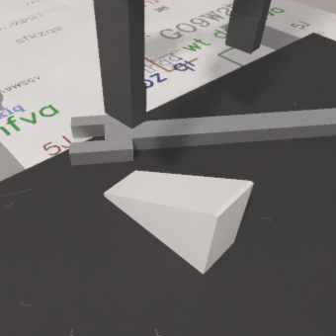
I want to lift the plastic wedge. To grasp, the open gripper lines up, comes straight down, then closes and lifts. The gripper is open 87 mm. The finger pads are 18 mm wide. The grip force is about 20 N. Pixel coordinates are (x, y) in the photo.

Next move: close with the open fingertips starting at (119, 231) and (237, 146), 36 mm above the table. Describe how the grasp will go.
It's held firmly, and lifts cleanly.
